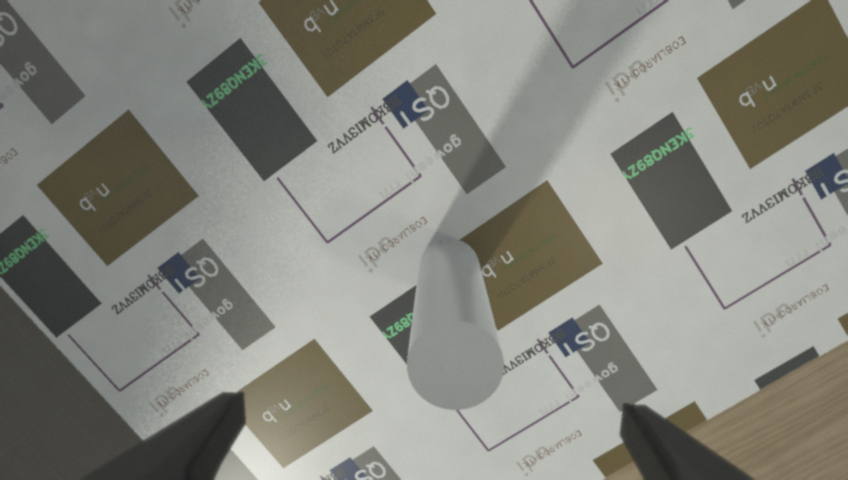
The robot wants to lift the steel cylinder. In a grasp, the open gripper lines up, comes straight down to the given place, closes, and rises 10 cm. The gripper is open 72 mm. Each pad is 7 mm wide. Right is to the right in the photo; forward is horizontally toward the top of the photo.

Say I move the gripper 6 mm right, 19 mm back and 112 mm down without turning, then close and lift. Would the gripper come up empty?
No.

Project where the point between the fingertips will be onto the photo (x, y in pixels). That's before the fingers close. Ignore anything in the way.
(450, 303)

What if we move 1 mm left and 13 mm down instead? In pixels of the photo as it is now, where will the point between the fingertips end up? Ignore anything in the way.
(429, 379)

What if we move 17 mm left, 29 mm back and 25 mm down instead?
(365, 462)
